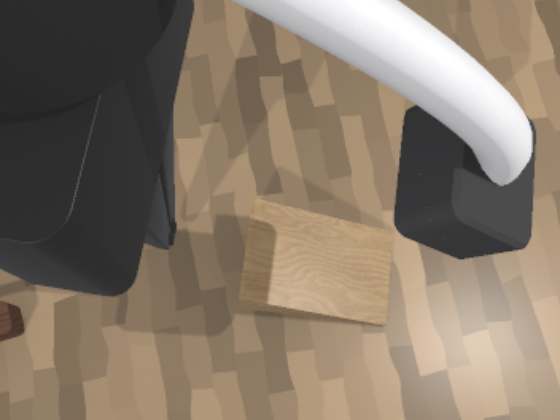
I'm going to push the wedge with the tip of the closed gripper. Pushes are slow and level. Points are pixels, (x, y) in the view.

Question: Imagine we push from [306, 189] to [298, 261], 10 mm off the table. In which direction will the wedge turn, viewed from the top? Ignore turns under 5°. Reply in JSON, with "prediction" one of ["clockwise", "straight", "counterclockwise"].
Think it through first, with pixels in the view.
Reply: In the view, it goes mostly down.
The center of mass is at [299, 263].
The push's line passes through the center of mass.
Pushing down, through the center of mass, slides it with almost no turn.
Answer: {"prediction": "straight"}
